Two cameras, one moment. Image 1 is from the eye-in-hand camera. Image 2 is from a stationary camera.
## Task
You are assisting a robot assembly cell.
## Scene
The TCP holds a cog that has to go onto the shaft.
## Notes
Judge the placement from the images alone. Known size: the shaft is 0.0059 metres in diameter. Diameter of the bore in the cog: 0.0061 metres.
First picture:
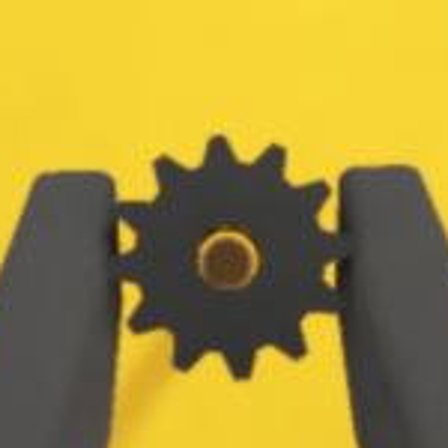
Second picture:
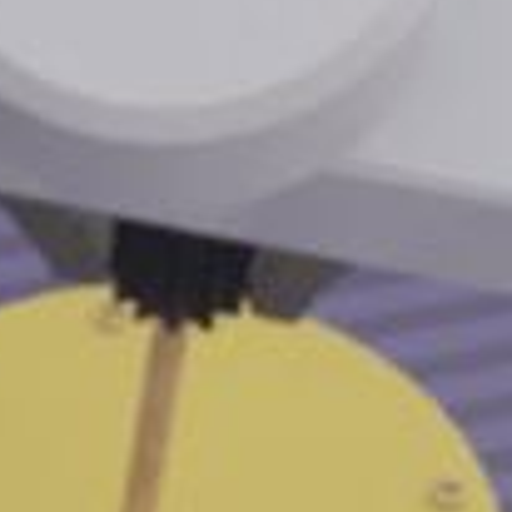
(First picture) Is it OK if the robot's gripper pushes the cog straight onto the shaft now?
Yes. It's lined up and straight, so push it straight on.
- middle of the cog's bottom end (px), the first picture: (227, 261)
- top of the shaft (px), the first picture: (227, 262)
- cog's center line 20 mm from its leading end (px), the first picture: (229, 257)
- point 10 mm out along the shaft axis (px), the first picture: (227, 261)
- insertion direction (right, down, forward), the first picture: [0.01, 0.10, 1.00]
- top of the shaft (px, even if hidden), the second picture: (176, 301)
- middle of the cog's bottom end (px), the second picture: (179, 281)
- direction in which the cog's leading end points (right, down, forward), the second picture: [-0.01, 0.55, 0.84]
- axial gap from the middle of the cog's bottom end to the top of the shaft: 4.2 mm
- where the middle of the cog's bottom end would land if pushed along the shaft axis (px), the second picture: (176, 300)
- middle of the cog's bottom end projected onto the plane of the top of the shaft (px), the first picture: (227, 261)
